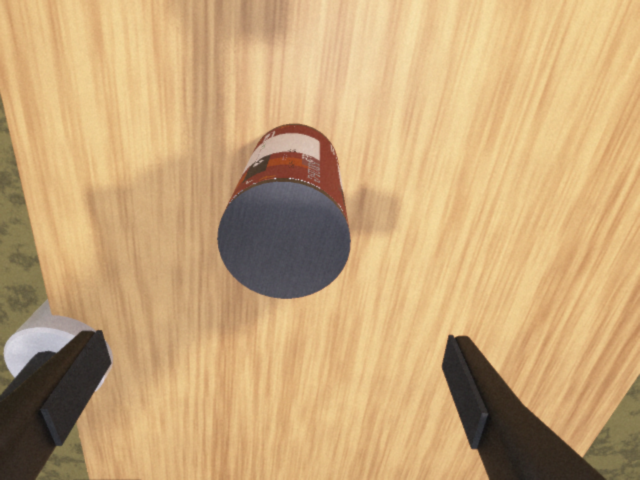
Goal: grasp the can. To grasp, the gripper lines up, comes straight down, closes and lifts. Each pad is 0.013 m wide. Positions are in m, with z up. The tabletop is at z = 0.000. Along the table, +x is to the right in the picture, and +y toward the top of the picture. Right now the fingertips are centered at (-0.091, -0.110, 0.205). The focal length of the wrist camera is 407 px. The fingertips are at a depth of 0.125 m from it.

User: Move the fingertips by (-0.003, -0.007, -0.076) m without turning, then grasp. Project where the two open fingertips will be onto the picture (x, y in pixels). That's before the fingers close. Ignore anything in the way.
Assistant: (176, 245) and (392, 249)

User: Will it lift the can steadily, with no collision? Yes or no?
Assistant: No
